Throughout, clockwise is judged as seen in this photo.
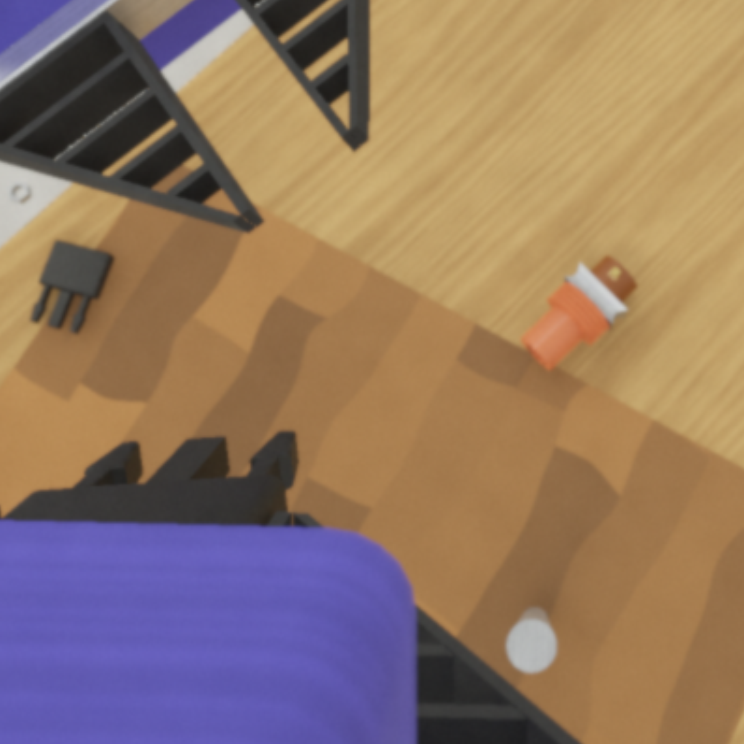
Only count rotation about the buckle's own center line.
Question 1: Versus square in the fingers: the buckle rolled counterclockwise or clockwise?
counterclockwise
